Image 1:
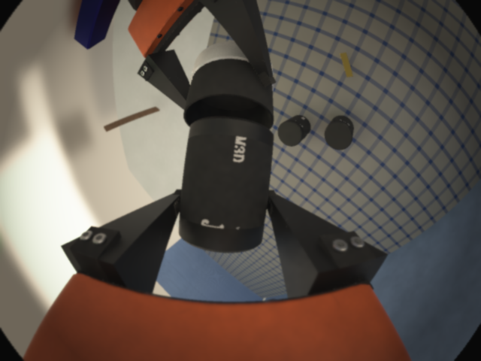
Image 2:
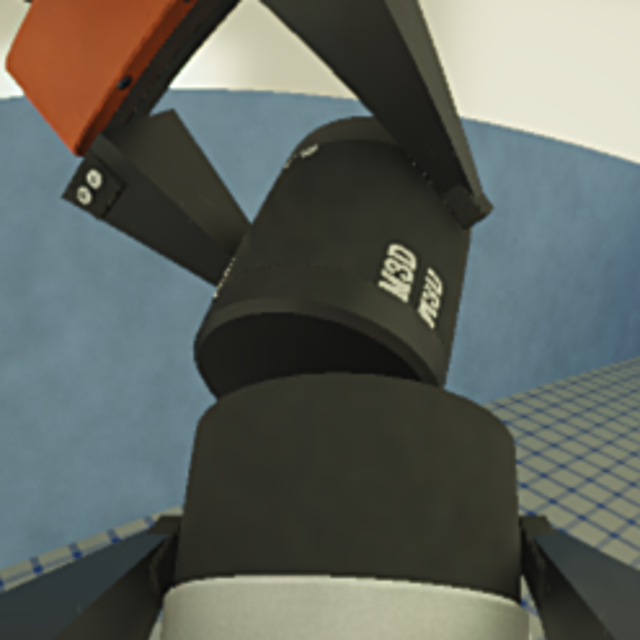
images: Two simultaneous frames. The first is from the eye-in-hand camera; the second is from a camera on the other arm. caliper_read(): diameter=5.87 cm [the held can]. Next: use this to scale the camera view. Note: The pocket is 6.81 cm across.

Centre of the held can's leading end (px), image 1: [232, 130]
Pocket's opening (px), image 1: [228, 122]
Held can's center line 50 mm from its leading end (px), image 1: [223, 202]
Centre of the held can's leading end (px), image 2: [311, 394]
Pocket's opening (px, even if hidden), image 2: [354, 455]
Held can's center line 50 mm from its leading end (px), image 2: [360, 248]
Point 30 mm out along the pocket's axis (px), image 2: [361, 343]
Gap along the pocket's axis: 12.9 mm
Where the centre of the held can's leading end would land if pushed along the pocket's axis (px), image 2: [306, 446]
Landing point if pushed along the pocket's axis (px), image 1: [233, 115]
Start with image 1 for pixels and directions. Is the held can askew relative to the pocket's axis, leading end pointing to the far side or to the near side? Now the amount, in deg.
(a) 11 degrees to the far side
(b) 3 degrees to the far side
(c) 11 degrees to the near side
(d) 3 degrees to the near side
c
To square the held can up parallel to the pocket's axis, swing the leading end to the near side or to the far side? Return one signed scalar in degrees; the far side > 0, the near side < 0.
11
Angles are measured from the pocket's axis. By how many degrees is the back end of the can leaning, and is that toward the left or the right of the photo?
2°, toward the left.
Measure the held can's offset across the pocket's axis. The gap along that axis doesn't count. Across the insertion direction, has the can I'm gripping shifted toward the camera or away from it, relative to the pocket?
It has shifted toward the camera.
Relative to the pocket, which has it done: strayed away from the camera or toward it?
toward
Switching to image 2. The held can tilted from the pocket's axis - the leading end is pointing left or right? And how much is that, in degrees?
Left, 10 degrees
